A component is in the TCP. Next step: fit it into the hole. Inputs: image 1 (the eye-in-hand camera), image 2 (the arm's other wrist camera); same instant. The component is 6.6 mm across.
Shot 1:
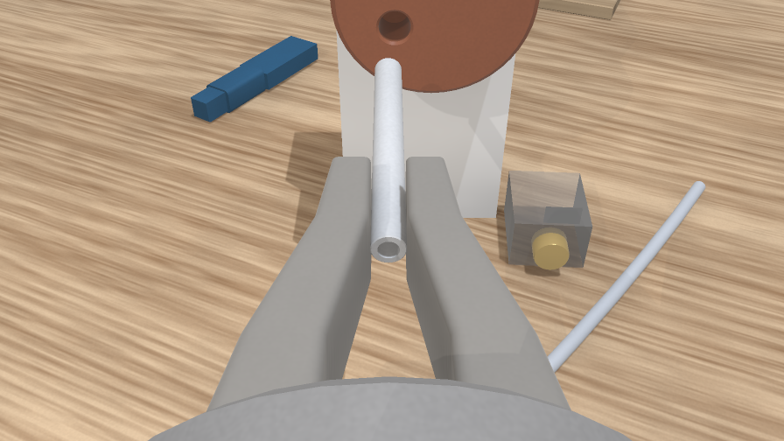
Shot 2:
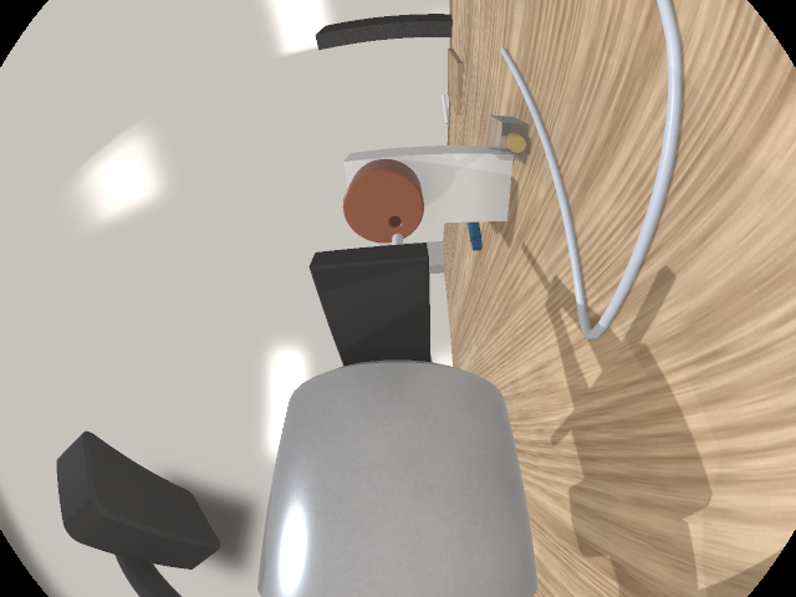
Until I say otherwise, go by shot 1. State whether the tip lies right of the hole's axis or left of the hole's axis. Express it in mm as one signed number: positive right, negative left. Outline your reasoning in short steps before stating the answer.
Tip at [388, 70], hole at [394, 27]
Gap along the axis ≈ 20.3 mm
Pushed straight in, it lands at [388, 34]
Its miss has a component of 6.4 px left
Scale that way ≈ 3.72 px/mm
Offset = 6.4 / 3.72 = 1.7 mm
So: -1.7

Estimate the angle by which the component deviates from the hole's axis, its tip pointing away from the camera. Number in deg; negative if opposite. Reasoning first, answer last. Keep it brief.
If it were straight, the component would be seen about 27° from end-on
It's seen about 29° from end-on
Its rear end leans 29 - 27 = 2° farther from the camera, so its tip points closer to the camera
So: -2

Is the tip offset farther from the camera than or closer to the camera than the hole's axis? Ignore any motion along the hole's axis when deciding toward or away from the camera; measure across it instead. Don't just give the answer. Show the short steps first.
Shot 1: tip at [388, 70], hole at [394, 27]
Shot 2: tip at [397, 238], hole at [395, 222]
Let g be the gap along the axis, d the offset away from shot 1's camera, and s the offset to the right in shot 1
s ≈ -1.7 mm
In shot 1 it looks 10.1 mm out along the axis: 0.41 g + 0.91 d + 0.01 s = 10.1
In shot 2 it looks 10.0 mm out along the axis: 0.43 g - 0.13 d - 0.89 s = 10.0
Solving: g = 20.3 mm, d = 2.0 mm
So: farther
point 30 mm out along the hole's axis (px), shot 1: [395, 81]
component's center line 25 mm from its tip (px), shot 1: [388, 125]
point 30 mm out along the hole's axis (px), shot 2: [393, 243]
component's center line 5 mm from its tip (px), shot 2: [397, 241]
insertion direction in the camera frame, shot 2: [0.01, -0.65, 0.76]
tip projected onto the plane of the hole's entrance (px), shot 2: [398, 224]
